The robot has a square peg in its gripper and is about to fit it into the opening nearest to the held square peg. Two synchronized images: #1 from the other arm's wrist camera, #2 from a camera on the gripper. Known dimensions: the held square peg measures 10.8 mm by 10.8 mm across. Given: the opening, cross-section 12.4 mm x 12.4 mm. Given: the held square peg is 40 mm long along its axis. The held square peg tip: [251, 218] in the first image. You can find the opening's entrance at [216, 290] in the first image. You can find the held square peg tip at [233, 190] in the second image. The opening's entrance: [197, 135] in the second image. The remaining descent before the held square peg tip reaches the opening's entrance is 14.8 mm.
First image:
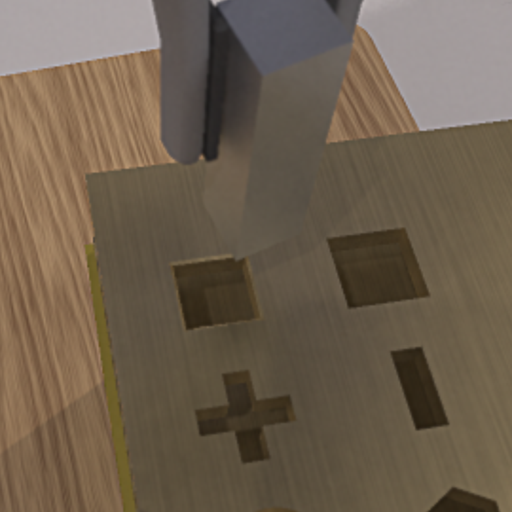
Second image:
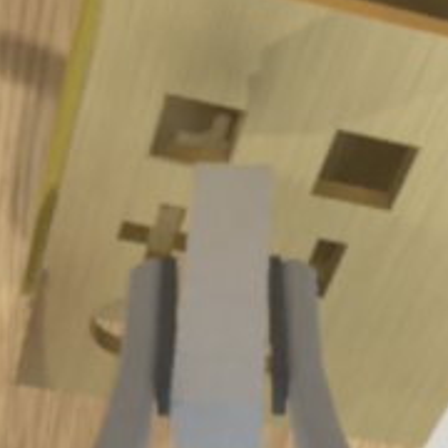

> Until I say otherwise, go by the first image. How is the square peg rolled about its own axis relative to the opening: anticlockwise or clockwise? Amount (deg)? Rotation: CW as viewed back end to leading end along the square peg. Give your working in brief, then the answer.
Across its leading end, its midline runs from [219, 232] to [283, 205]
Matched to the opening, that would run from [216, 224] to [286, 213]
So it's rolled about 15° anticlockwise
So: anticlockwise, 15°
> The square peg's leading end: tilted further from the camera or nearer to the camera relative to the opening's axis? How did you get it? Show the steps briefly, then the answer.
Leading end at [251, 218]
30 mm back along its center line: [273, 86]
If it were straight, that would be at [275, 68]
The difference has a component of 17.2 px nearer to the camera
At about 6.17 px/mm, that's 17.2 / 6.17 = 2.8 mm
Its back end leans asin(2.8 / 30) = 5° that way, so its leading end points further from the camera
So: further
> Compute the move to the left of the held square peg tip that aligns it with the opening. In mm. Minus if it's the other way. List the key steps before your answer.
Leading end at [251, 218], opening at [216, 290]
Gap along the axis ≈ 14.8 mm
Pushed straight in, it lands at [243, 271]
Its miss has a component of 24.1 px to the right
Scale that way ≈ 6.06 px/mm
Offset = 24.1 / 6.06 = 4.0 mm
So: 4.0
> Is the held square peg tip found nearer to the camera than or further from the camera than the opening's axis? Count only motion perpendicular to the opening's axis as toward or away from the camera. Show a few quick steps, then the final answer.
The first image: leading end at [251, 218], opening at [216, 290]
The second image: leading end at [233, 190], opening at [197, 135]
Let g be the gap along the axis, d the offset away from the first image's camera, and s the offset to the right in the first image
s ≈ 4.0 mm
In the first image it looks 11.3 mm out along the axis: 0.52 g + 0.85 d - 0.02 s = 11.3
In the second image it looks 7.8 mm out along the axis: 0.61 g - 0.68 d + 0.41 s = 7.8
Solving: g = 14.9 mm, d = 4.3 mm
So: further
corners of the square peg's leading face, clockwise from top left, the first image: [203, 203], [266, 178], [300, 233], [235, 261]
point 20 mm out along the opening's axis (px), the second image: [193, 221]
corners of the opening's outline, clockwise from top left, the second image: [167, 95], [246, 112], [225, 172], [149, 156]
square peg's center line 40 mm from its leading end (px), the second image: [217, 426]
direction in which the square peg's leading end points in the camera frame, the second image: [0.00, -0.68, 0.73]
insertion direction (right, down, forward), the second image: [-0.05, -0.62, 0.78]
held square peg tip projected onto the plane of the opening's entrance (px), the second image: [233, 128]
